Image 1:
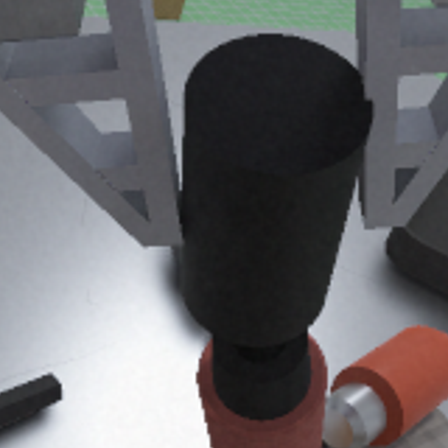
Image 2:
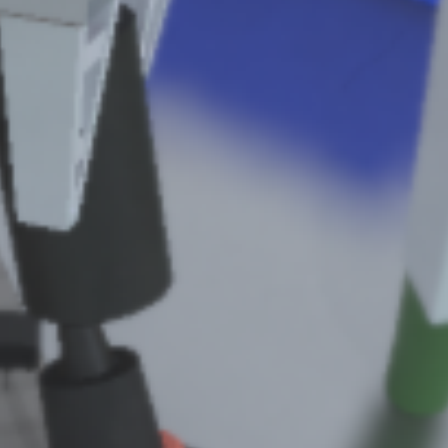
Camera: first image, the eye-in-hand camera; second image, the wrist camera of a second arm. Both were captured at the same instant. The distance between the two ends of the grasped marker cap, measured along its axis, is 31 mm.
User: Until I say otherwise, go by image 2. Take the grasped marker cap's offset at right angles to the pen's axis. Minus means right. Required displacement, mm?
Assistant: 2.9 mm
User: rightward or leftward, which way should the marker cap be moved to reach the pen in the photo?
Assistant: leftward
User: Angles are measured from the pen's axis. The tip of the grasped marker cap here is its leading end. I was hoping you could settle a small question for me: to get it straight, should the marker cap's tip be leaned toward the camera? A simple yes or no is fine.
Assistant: Yes
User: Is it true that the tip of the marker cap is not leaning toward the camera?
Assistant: Yes
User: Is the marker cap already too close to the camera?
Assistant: Yes
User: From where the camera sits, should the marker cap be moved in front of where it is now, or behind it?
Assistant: behind
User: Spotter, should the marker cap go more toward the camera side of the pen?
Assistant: No
